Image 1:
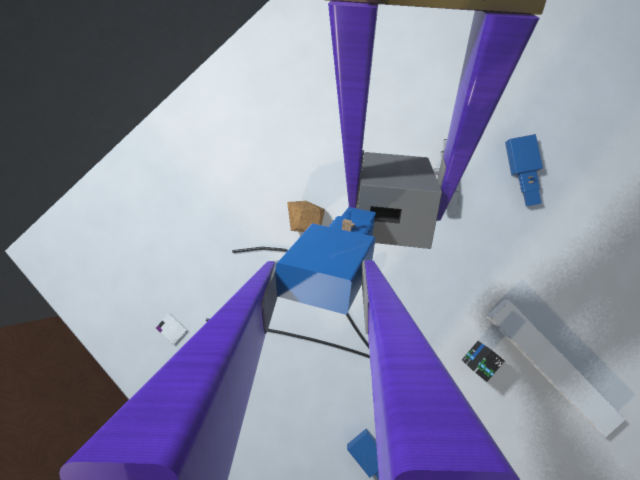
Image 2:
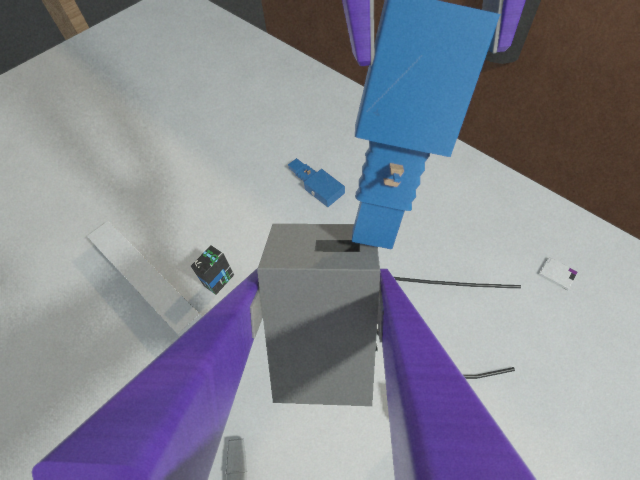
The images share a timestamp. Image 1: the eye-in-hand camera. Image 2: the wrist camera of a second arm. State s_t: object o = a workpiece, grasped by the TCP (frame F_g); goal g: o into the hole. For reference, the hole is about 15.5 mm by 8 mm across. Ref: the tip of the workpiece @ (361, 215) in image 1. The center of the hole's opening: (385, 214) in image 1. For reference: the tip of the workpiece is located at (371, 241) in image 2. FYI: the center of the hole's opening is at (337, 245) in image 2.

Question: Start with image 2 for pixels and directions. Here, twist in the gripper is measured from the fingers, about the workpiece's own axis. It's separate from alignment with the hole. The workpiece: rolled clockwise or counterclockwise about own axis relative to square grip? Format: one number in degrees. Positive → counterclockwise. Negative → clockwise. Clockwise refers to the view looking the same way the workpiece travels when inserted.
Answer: -7
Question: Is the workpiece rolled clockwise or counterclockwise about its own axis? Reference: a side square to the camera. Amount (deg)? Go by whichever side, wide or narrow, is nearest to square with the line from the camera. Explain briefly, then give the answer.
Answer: Across its tip, its midline runs from (352, 237) to (390, 244)
Square to the camera, that would run from (353, 235) to (390, 246)
So it's rolled about 9° counterclockwise
=> Counterclockwise, 9°
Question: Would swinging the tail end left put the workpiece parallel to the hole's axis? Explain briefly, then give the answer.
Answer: Tip at (371, 241)
50 mm back along its center line: (414, 93)
If it were straight, that would be at (378, 89)
The difference has a component of 36.4 px right
At about 3.55 px/mm, that's 36.4 / 3.55 = 10.3 mm
Its tail end leans asin(10.3 / 50) = 12° that way, so its tip points left
=> Yes
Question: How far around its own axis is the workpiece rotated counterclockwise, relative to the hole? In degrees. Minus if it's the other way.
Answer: -1
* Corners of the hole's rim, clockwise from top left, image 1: (370, 205), (401, 209), (399, 223), (368, 220)
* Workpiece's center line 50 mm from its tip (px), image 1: (331, 259)
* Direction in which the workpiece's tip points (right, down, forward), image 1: [0.32, -0.40, 0.86]
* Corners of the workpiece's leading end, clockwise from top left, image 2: (352, 232), (390, 240), (391, 249), (352, 241)
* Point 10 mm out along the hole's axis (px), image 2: (337, 220)
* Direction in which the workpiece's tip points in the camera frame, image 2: [-0.18, 0.84, 0.51]
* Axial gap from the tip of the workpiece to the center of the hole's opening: 1.5 mm
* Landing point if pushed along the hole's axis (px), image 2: (371, 244)
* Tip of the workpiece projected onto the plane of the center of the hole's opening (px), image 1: (361, 214)
